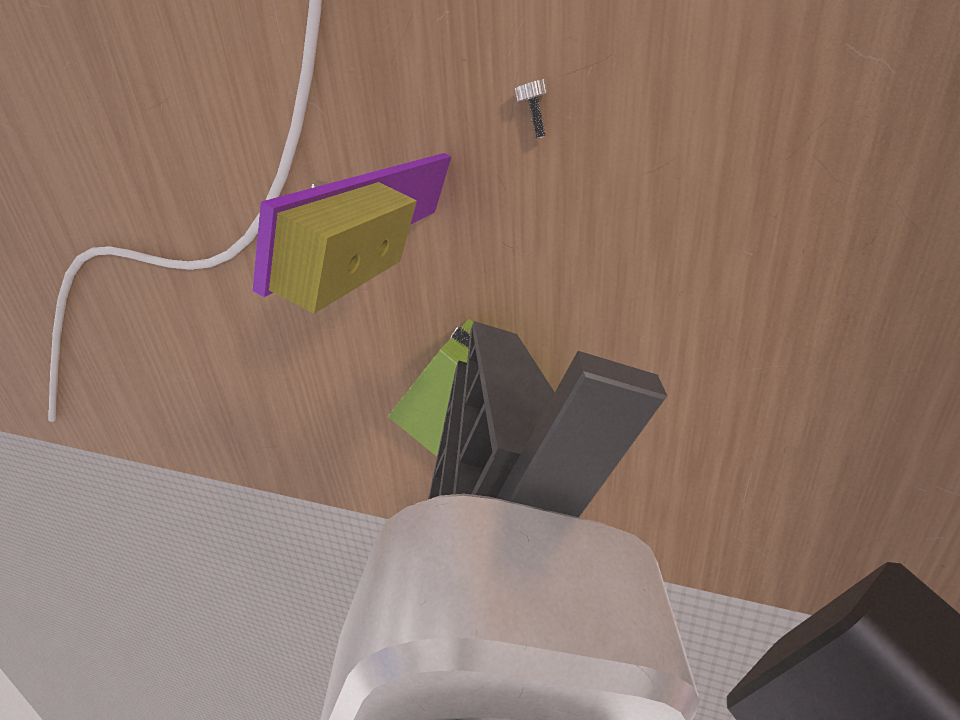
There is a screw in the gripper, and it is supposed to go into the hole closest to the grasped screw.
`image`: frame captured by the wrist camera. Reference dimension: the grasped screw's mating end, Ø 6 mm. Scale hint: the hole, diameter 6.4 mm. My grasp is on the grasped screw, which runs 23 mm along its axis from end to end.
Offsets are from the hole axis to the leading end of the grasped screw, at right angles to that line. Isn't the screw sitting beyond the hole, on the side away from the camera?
Yes
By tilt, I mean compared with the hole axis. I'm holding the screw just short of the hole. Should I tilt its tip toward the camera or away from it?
Away from the camera.
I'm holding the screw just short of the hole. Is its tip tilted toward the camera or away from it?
Toward the camera.
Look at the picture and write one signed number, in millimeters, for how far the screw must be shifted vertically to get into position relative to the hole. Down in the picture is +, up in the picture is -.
-5.0 mm
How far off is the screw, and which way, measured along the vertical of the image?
5.0 mm toward the bottom
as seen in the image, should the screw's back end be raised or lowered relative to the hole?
it should be raised.
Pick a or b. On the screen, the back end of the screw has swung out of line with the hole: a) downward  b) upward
a
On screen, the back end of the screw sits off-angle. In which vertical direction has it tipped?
Down
